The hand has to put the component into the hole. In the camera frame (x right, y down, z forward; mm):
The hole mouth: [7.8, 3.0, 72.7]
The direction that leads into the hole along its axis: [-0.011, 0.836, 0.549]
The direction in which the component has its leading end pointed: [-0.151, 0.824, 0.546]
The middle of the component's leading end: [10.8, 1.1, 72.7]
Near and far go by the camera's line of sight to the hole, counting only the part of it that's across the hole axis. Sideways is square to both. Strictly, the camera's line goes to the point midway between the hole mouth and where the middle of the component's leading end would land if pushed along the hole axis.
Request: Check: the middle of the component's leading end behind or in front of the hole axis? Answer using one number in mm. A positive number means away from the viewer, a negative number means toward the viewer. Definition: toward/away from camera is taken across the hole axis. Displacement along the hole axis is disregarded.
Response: 2
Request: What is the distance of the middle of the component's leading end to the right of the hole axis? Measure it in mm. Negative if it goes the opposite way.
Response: 3
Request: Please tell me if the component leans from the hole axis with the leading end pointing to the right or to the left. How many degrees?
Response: 8° left
